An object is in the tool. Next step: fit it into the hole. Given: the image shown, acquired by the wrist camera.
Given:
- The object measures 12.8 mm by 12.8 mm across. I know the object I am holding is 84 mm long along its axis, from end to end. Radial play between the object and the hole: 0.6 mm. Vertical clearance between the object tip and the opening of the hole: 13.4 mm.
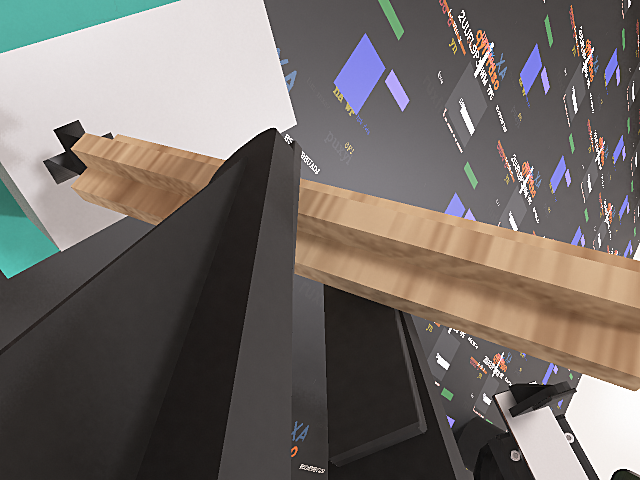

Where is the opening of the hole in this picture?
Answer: [84, 157]
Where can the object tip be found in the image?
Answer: [97, 165]
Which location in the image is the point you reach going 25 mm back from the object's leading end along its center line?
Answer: [205, 197]
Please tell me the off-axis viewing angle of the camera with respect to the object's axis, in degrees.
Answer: 39 degrees
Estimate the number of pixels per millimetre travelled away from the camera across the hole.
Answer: 5.4
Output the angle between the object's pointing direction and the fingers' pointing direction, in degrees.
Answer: 61 degrees
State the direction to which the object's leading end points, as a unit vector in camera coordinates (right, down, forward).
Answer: [-0.88, -0.27, 0.40]
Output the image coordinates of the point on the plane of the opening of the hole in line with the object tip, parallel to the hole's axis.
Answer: [76, 157]
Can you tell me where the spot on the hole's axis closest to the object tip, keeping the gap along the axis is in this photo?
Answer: [107, 166]
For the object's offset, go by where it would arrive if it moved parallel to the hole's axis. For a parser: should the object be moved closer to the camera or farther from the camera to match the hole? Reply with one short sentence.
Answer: It should be moved farther from the camera.
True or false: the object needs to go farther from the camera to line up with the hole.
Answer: True
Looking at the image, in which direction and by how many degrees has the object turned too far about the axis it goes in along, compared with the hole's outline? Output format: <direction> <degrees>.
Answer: counterclockwise 18
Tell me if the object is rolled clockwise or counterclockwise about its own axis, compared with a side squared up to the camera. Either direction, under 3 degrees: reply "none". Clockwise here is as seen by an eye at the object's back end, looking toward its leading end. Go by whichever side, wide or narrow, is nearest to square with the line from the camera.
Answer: Clockwise
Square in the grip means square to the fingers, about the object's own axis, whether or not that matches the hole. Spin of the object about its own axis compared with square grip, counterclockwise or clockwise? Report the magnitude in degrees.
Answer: Counterclockwise, 7 degrees
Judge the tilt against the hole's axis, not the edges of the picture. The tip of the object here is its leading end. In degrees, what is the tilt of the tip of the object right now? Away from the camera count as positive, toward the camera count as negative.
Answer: -20°
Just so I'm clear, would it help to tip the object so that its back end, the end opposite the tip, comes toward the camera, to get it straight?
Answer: Yes
